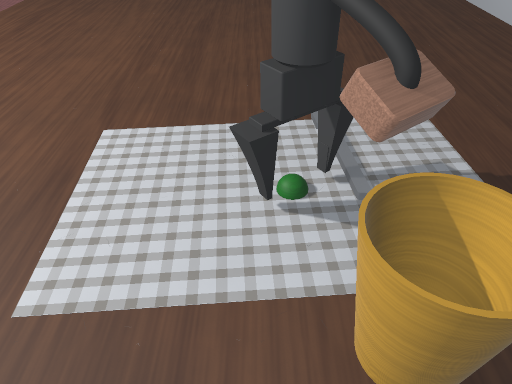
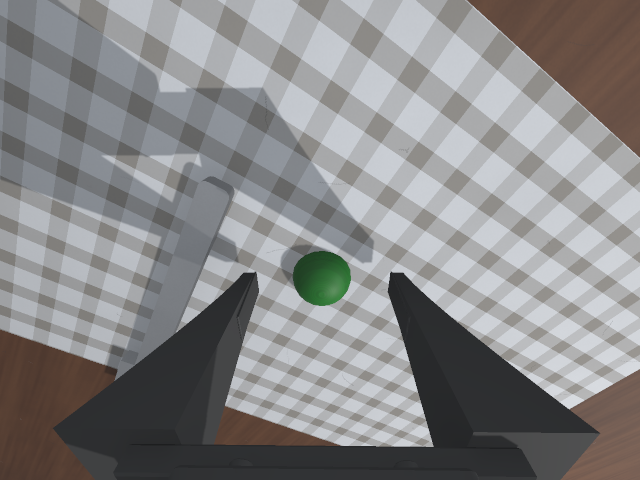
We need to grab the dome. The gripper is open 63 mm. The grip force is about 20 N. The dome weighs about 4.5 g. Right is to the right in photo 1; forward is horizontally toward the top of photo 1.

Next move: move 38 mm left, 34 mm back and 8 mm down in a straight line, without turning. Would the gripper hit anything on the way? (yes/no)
yes
